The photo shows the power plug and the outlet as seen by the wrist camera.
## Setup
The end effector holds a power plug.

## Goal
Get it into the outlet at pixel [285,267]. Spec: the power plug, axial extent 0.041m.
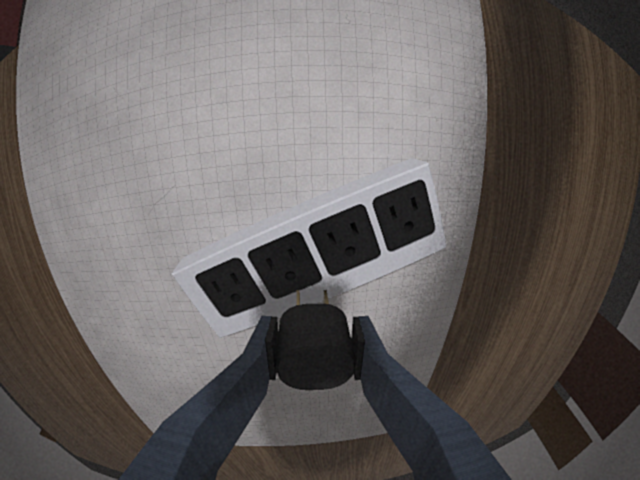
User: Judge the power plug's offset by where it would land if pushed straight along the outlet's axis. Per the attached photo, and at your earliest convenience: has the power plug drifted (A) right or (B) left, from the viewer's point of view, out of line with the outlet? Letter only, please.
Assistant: A

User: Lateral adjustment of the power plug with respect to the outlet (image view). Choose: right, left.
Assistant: Left

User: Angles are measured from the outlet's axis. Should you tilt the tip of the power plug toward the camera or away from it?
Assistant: away

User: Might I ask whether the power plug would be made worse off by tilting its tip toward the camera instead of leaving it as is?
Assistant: Yes

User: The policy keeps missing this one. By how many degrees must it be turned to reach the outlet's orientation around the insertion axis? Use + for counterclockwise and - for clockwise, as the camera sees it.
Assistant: 22.4°

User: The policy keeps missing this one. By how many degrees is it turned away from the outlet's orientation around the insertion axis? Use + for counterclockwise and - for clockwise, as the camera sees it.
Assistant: -22.4°

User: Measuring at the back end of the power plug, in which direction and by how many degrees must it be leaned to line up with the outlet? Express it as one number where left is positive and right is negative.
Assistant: -2.5°

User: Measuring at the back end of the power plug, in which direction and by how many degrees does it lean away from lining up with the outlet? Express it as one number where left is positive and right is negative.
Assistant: +2.5°

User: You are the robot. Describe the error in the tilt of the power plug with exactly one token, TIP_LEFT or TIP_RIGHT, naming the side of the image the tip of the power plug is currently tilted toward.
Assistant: TIP_RIGHT

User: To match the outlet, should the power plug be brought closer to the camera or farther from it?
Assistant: Closer
